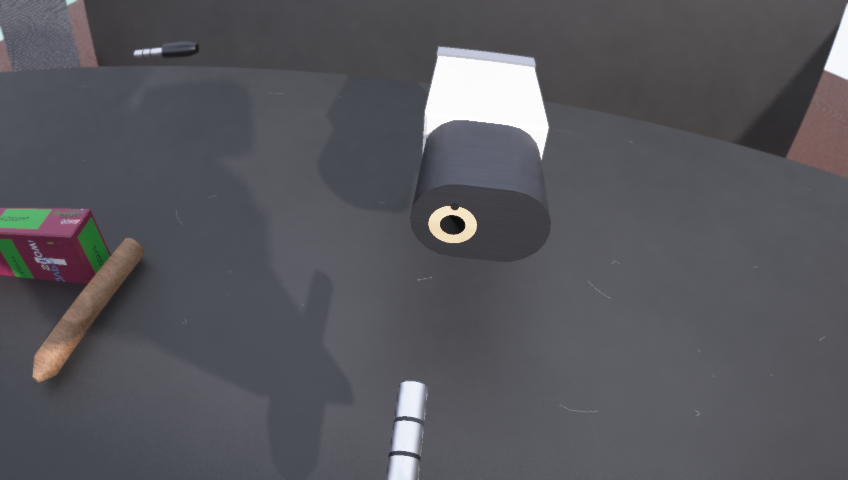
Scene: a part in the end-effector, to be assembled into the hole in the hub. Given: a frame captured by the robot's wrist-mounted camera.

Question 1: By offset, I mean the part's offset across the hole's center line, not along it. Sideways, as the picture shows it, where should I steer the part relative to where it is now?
Further right
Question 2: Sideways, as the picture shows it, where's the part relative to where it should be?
Too far left
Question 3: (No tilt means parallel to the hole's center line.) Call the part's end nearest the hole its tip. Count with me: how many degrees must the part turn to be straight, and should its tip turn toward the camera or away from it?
4.7 degrees, away from the camera.
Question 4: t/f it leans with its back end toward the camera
false
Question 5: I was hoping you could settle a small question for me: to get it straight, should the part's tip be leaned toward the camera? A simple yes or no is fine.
No
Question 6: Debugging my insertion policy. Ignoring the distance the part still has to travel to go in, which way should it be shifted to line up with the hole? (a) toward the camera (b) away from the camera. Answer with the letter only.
a
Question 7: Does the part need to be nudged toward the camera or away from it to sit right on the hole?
Toward it
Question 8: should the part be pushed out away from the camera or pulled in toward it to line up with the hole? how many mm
pulled in toward the camera, 10 mm
